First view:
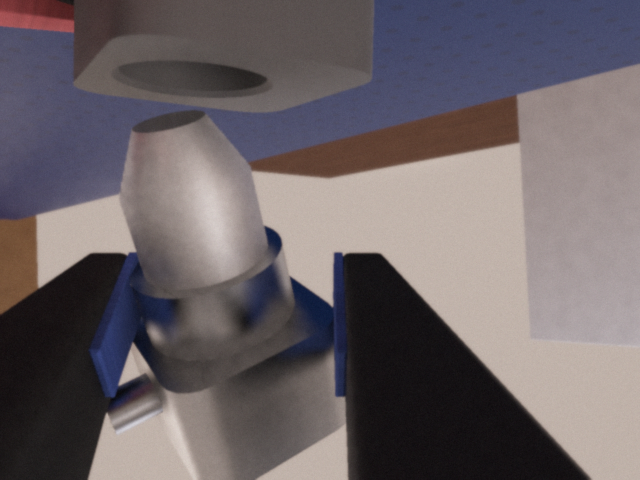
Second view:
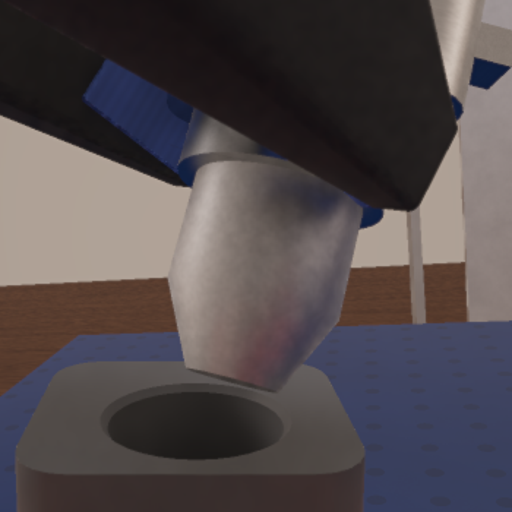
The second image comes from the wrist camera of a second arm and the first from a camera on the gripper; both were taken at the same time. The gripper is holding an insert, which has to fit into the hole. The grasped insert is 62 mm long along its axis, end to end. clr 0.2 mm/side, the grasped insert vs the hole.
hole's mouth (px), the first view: (194, 81)
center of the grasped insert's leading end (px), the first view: (168, 121)
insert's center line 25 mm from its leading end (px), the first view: (205, 252)
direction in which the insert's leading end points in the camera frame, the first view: [-0.16, -0.88, -0.44]
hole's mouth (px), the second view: (195, 416)
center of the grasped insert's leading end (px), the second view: (231, 380)
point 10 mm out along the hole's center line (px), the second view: (195, 344)
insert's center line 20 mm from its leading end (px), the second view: (268, 234)
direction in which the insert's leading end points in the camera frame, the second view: [-0.26, 0.94, -0.22]
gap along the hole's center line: 6 mm
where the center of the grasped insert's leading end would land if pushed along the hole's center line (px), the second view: (231, 424)
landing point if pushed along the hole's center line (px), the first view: (169, 84)
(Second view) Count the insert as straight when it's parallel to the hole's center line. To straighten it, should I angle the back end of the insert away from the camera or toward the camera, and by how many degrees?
Toward the camera, 23 degrees
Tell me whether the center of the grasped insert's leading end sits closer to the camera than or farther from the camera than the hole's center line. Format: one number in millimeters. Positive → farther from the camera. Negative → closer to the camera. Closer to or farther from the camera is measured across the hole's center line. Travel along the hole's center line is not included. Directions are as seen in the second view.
-2
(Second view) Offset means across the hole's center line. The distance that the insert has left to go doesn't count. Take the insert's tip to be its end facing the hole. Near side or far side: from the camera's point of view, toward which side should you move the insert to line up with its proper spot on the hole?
Far side
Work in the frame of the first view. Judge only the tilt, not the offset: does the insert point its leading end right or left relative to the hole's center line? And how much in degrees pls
16° left
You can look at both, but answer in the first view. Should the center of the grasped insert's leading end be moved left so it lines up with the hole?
no
